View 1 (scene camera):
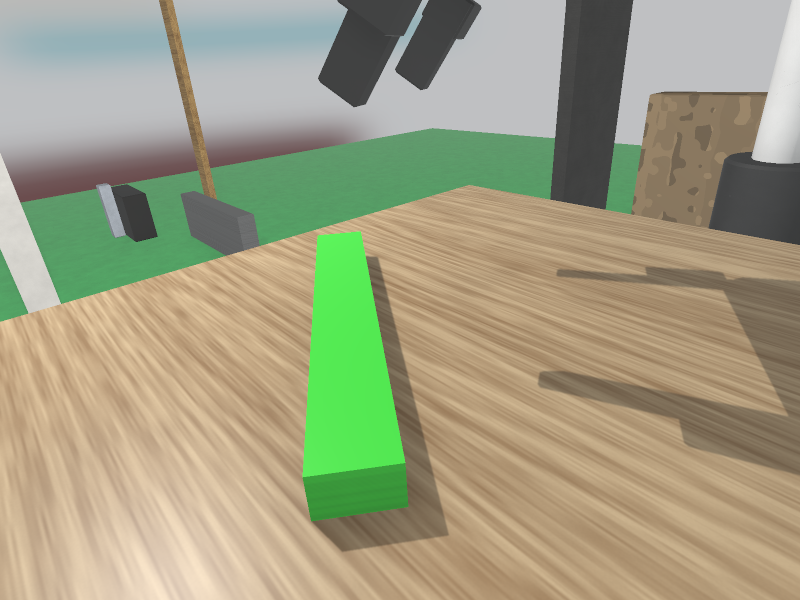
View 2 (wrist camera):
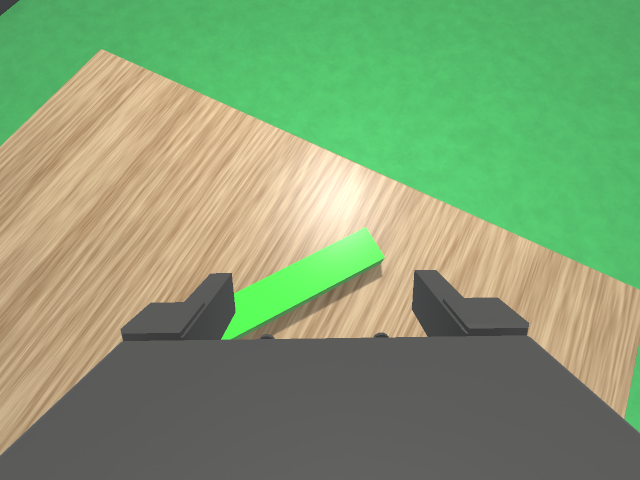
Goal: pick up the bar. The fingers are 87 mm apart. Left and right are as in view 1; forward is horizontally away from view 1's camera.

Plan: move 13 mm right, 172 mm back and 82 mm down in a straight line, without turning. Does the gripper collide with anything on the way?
No.
